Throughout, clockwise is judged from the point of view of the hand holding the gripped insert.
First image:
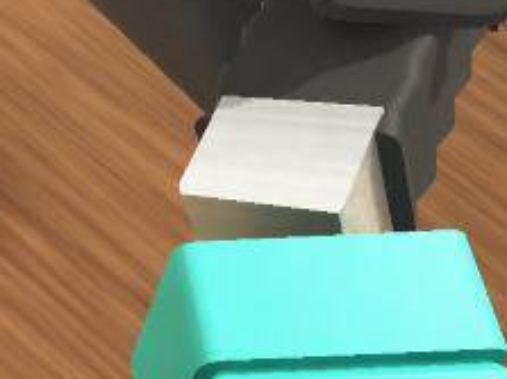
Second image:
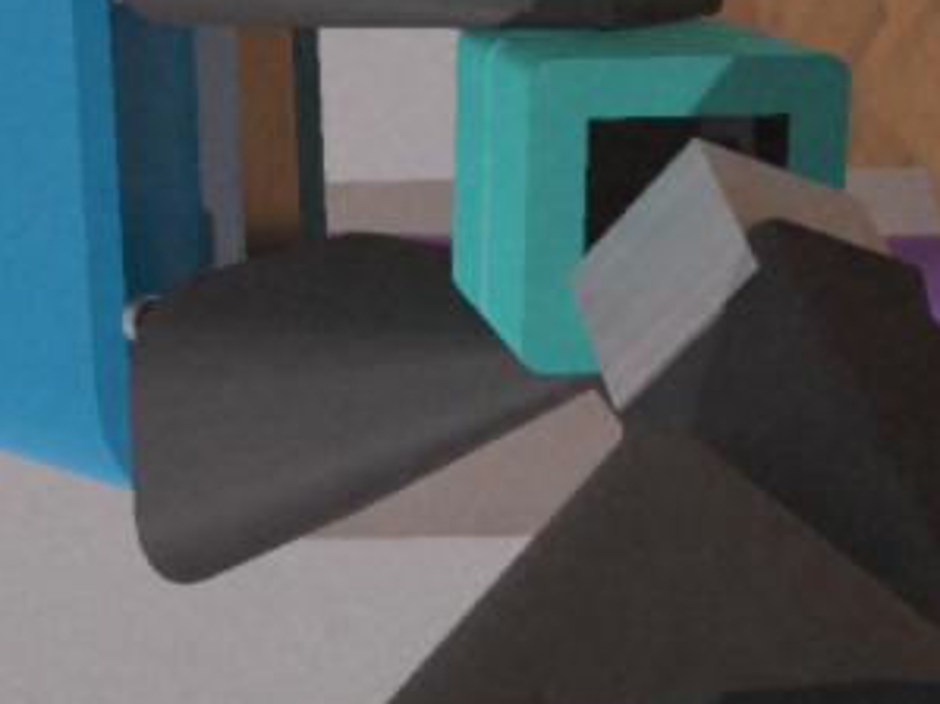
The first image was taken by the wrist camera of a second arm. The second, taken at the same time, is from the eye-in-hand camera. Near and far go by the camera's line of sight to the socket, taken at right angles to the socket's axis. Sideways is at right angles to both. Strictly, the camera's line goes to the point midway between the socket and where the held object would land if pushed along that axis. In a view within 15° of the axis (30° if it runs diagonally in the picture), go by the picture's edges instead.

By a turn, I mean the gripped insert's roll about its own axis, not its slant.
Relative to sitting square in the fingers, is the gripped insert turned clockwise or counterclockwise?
clockwise
